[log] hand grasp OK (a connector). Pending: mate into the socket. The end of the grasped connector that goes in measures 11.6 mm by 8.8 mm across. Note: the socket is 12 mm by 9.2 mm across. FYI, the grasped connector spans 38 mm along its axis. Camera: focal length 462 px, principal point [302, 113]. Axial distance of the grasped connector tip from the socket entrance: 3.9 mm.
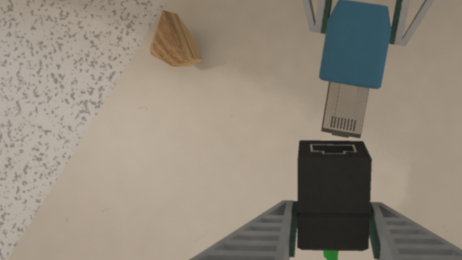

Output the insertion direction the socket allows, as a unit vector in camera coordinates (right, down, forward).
[-0.01, 0.98, 0.18]

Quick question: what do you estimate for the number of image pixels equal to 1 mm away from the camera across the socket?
0.9

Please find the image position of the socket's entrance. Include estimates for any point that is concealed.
[332, 148]

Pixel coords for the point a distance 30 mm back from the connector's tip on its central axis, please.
[358, 31]

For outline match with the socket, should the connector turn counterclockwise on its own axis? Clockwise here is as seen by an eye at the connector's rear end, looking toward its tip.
Yes

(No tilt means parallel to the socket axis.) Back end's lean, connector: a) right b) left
a

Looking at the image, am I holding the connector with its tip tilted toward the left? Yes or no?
Yes

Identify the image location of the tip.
[341, 132]

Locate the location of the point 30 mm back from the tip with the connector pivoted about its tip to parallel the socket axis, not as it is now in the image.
[343, 30]
